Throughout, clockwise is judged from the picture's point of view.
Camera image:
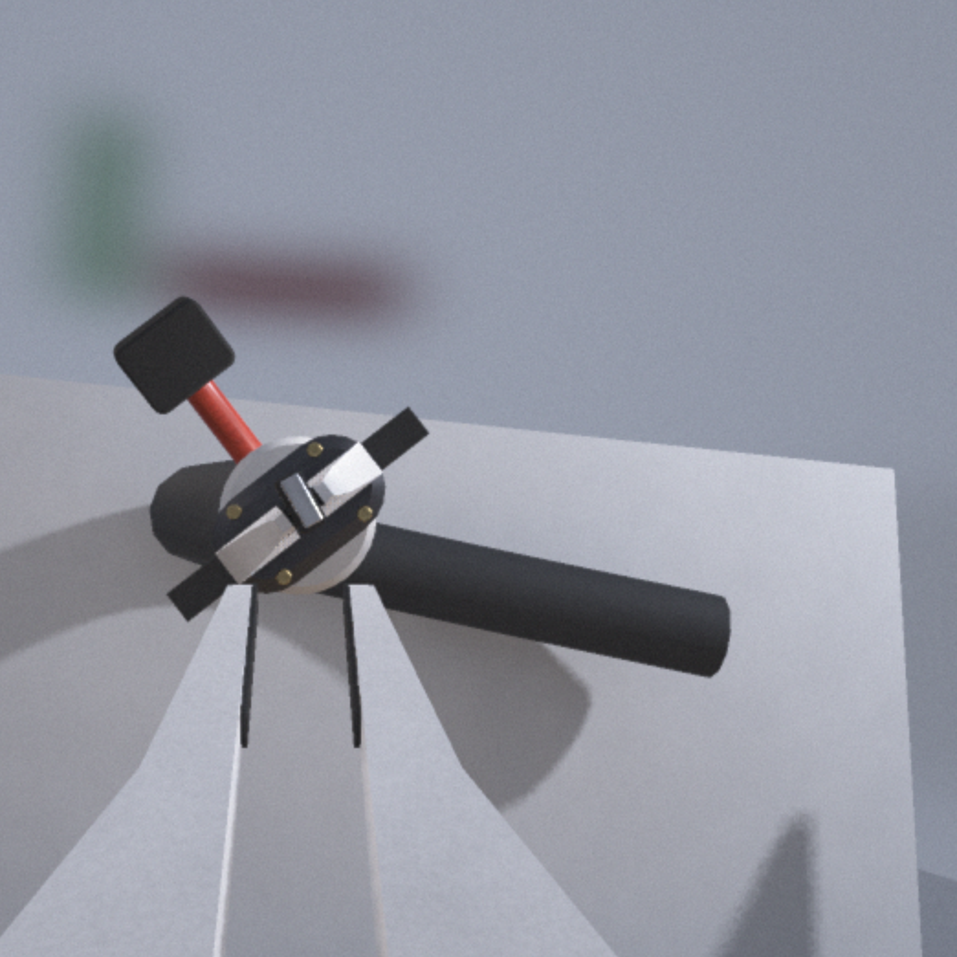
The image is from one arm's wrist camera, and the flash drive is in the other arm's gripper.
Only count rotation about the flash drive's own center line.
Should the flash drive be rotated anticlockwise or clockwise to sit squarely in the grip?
Anticlockwise
